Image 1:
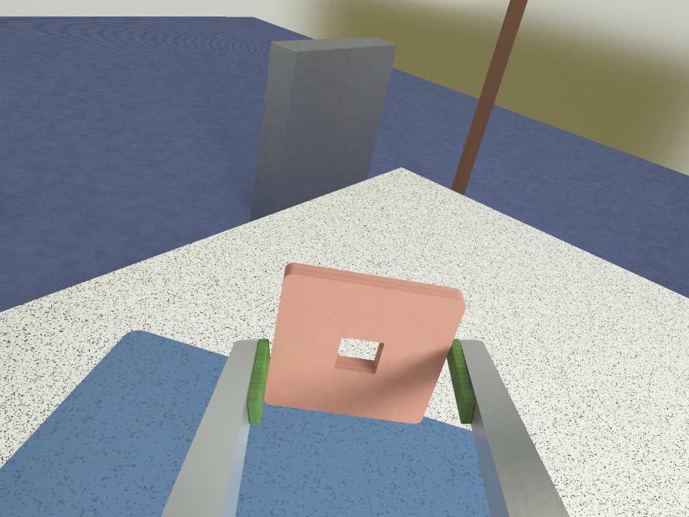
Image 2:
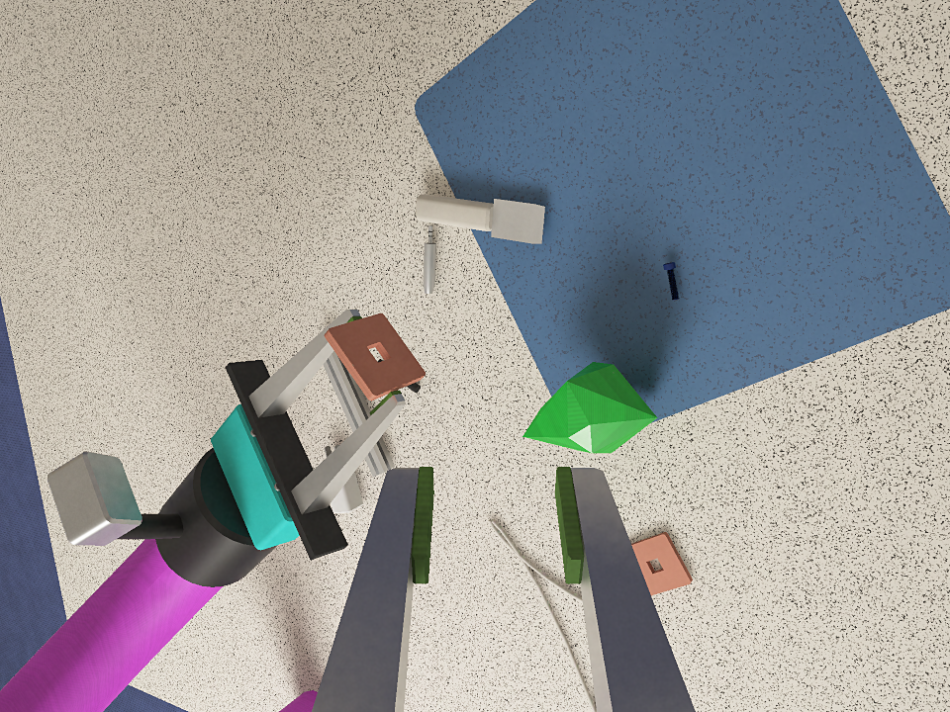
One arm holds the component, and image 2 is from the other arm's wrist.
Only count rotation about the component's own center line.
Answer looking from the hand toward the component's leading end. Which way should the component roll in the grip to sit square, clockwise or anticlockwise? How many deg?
10.9 deg anticlockwise
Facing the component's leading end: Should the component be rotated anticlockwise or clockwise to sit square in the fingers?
Clockwise
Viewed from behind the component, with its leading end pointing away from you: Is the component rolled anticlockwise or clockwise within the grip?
Clockwise
